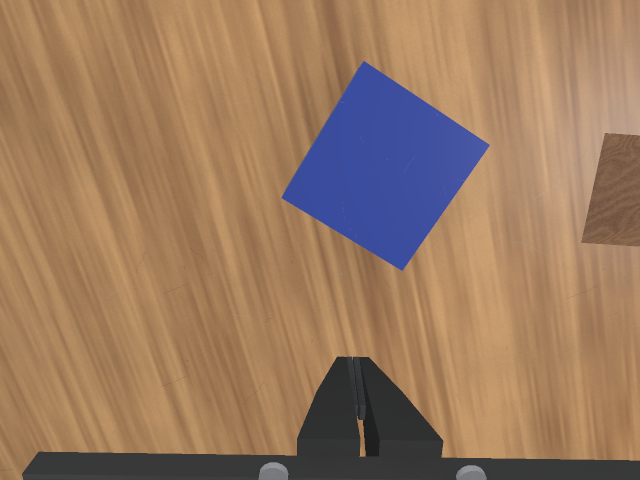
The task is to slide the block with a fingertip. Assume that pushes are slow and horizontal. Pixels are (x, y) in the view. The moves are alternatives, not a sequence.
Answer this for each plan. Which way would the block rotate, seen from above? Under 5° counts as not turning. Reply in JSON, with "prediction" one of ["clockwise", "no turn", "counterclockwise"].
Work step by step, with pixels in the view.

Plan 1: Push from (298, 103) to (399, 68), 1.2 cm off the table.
Center of mass: (379, 167)
Looking along the push, its line passes 3.2 cm left of the center of mass.
Pushing on the left turns it clockwise.
Answer: {"prediction": "clockwise"}

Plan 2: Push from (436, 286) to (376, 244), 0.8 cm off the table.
Center of mass: (379, 167)
Looking along the push, its line passes 2.6 cm left of the center of mass.
Pushing on the left turns it clockwise.
Answer: {"prediction": "clockwise"}

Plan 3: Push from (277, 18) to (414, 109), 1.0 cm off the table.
Center of mass: (379, 167)
Looking along the push, its line passes 2.5 cm left of the center of mass.
Pushing on the left turns it clockwise.
Answer: {"prediction": "clockwise"}

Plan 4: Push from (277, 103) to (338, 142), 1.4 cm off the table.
Center of mass: (379, 167)
The line of the push goes through the center of mass.
That leaves almost no lever to turn it.
Answer: {"prediction": "no turn"}

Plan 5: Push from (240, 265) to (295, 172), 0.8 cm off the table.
Center of mass: (379, 167)
Looking along the push, its line passes 2.6 cm left of the center of mass.
Pushing on the left turns it clockwise.
Answer: {"prediction": "clockwise"}

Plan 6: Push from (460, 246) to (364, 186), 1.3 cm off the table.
Center of mass: (379, 167)
Looking along the push, its line passes 0.9 cm left of the center of mass.
Pushing on the left turns it clockwise.
Answer: {"prediction": "clockwise"}
